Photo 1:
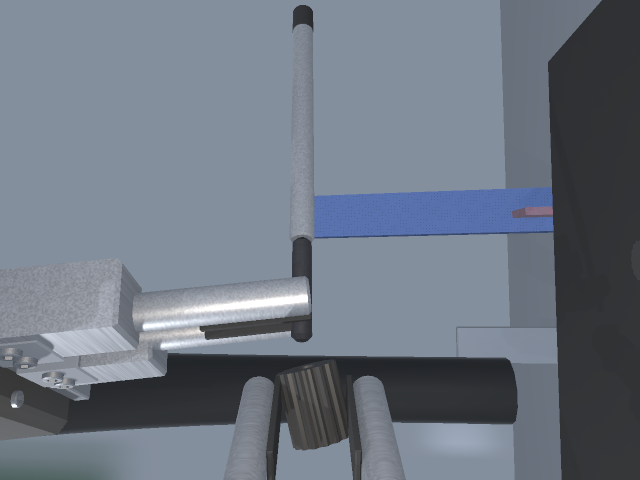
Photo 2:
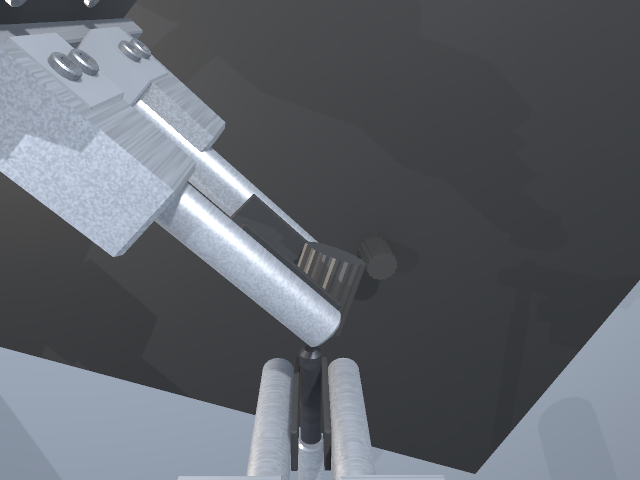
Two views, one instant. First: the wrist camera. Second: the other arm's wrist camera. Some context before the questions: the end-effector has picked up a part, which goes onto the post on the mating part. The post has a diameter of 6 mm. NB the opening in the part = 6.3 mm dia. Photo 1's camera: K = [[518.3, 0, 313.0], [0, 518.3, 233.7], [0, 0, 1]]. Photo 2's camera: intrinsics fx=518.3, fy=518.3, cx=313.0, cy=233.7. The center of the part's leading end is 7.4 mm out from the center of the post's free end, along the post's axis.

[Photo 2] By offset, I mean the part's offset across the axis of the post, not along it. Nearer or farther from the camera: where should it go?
nearer

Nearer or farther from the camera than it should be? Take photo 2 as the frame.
farther

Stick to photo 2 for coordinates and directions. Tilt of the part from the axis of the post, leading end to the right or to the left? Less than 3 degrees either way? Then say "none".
Left

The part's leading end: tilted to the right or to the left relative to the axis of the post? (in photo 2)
Left

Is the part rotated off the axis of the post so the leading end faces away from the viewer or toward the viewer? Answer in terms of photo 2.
Toward

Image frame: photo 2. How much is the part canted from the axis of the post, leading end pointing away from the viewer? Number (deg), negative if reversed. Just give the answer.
-14.2
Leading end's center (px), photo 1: (306, 366)
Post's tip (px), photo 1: (301, 340)
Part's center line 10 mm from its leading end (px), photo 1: (314, 403)
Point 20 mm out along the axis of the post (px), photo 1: (301, 415)
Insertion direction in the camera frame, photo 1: [-0.01, -0.88, 0.48]
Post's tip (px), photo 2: (310, 348)
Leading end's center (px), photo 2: (311, 322)
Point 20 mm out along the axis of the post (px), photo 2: (310, 281)
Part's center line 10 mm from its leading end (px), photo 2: (323, 286)
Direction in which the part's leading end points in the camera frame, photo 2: [-0.33, 0.93, 0.15]
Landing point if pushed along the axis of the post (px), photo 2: (311, 345)
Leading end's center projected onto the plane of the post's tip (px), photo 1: (306, 340)

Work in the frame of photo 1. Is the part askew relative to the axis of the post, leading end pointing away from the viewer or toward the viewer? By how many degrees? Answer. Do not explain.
19.6 degrees toward
